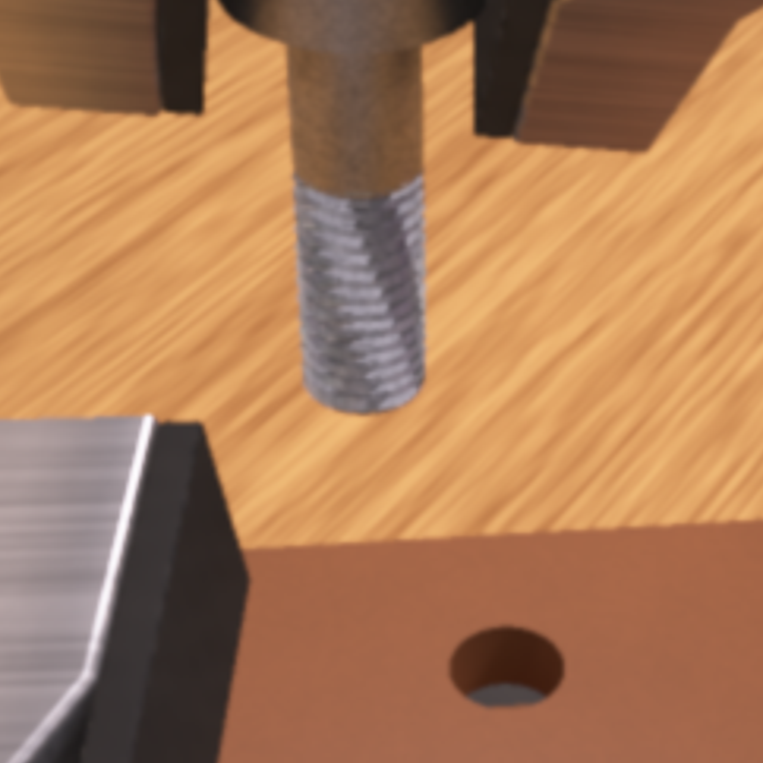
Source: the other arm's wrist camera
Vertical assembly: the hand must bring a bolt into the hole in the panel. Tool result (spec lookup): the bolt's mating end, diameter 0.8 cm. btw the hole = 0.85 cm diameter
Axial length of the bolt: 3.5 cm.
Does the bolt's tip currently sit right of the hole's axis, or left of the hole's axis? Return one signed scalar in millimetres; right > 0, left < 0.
-9.6
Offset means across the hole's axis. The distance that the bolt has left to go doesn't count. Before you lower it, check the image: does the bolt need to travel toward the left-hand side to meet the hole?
No
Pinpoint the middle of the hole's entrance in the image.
[507, 667]
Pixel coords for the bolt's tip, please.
[364, 380]
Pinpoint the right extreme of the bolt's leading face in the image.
[425, 380]
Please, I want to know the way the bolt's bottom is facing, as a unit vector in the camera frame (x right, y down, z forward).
[-0.09, 0.77, 0.63]
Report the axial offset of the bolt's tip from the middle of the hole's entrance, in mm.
26.8 mm
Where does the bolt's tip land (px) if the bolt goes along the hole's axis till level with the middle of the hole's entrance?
[373, 670]
